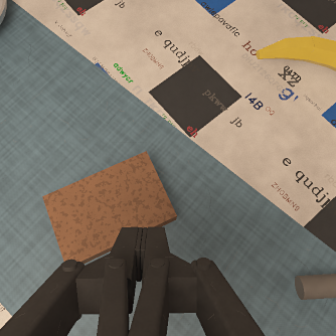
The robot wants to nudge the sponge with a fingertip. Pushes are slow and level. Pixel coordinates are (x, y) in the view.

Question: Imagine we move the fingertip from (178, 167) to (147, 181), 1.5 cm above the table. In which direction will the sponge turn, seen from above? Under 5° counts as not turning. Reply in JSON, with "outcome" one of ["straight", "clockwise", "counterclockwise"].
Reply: {"outcome": "straight"}
